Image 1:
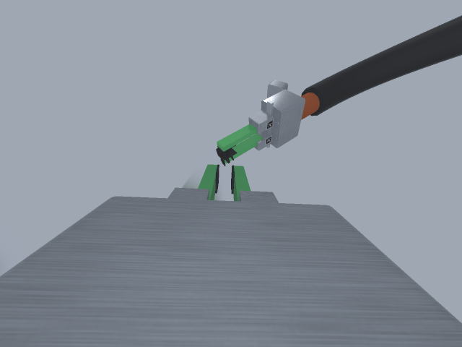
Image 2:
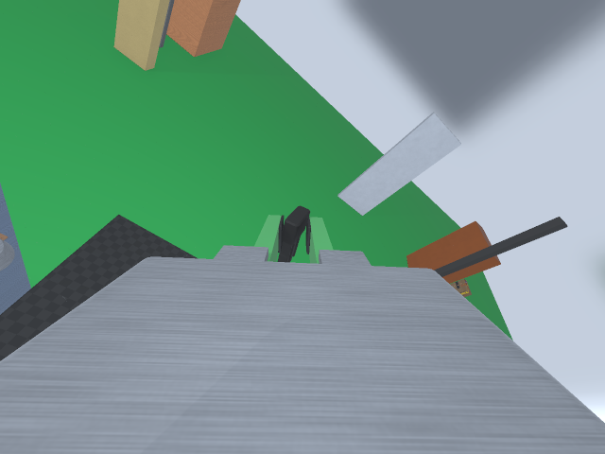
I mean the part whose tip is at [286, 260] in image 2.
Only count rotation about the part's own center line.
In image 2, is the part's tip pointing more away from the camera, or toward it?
away
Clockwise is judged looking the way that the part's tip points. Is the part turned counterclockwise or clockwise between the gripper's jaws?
clockwise
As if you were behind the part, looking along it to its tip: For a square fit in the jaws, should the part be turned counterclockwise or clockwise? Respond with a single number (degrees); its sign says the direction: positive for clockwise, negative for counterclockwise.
-23
